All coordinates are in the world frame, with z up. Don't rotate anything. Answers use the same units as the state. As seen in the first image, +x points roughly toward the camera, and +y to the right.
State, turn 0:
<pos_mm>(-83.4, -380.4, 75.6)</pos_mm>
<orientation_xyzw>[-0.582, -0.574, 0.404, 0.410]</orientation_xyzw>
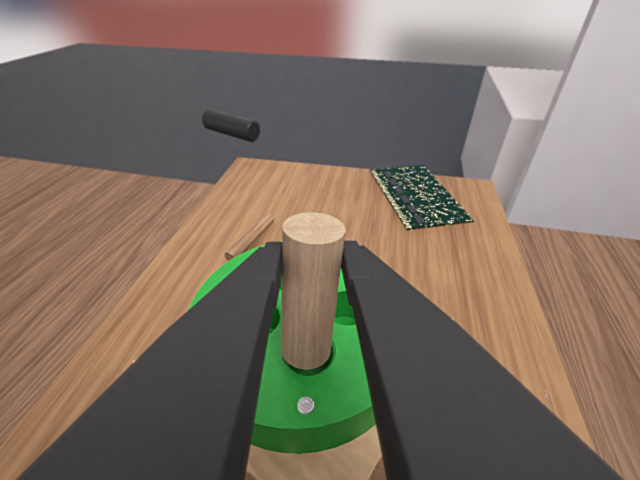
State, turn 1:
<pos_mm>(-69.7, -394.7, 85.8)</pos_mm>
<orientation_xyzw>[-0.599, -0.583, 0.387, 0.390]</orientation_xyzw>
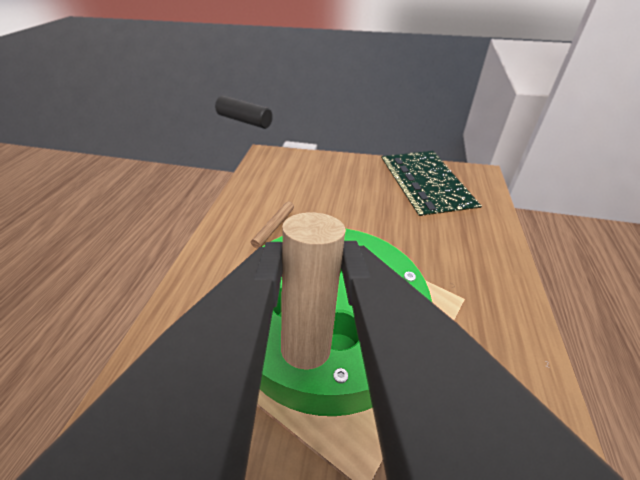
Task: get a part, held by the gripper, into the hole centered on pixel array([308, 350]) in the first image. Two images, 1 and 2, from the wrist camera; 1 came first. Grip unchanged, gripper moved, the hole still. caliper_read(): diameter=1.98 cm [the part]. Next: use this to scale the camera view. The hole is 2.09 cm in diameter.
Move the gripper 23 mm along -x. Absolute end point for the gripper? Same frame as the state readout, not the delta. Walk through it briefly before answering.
Now at (-69.7, -394.7, 85.8)
Move by (-23.0, 0.0, 0.0)
x: -69.7 - 23.0 = -92.7
y: -394.7 + 0.0 = -394.7
z: 85.8 + 0.0 = 85.8
Final answer: (-92.7, -394.7, 85.8)
